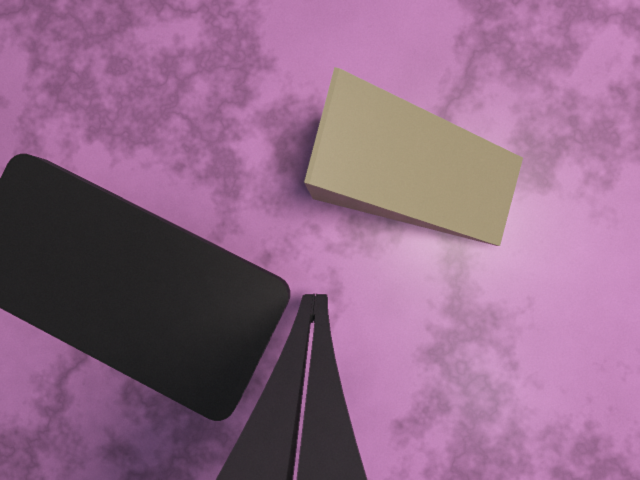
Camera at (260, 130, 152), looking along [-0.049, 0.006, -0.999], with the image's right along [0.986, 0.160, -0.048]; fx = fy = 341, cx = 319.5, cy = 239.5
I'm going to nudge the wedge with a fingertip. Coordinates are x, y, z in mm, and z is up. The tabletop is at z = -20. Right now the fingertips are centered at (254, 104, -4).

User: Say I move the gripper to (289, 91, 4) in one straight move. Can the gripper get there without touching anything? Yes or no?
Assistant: Yes

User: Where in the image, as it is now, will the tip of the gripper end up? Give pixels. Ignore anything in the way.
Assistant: (389, 345)

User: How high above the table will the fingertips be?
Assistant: 24 mm
